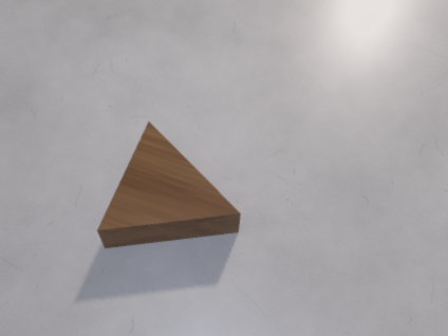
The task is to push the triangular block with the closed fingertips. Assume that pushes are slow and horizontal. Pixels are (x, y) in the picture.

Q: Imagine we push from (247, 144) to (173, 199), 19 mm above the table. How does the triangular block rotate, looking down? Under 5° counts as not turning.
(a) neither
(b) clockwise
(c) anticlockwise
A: b
